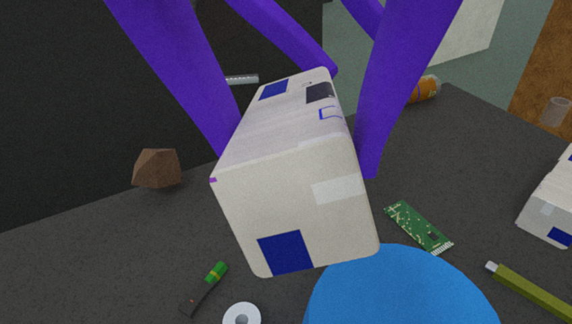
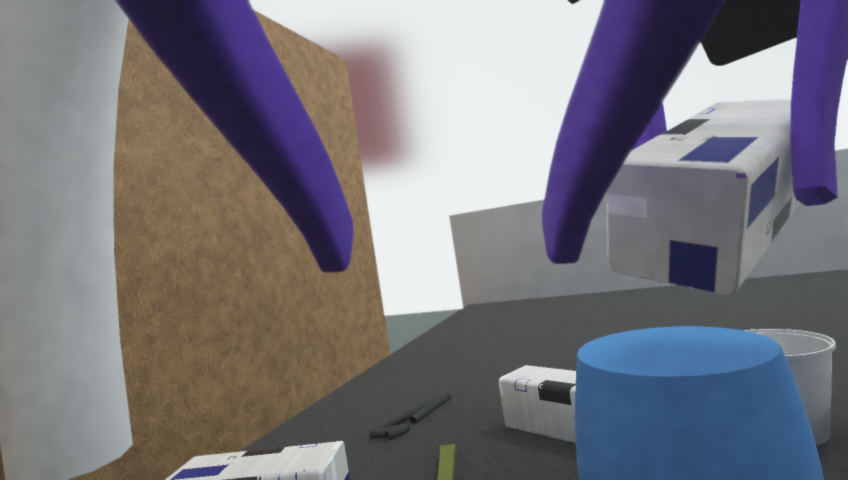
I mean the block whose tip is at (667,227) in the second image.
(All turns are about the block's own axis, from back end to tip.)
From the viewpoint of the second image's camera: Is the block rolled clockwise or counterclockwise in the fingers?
Clockwise
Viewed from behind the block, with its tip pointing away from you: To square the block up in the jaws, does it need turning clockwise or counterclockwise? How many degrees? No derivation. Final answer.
14 deg clockwise
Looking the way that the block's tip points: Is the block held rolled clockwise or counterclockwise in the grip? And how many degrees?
14 deg counterclockwise
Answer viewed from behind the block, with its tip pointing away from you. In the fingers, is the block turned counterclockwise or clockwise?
Counterclockwise
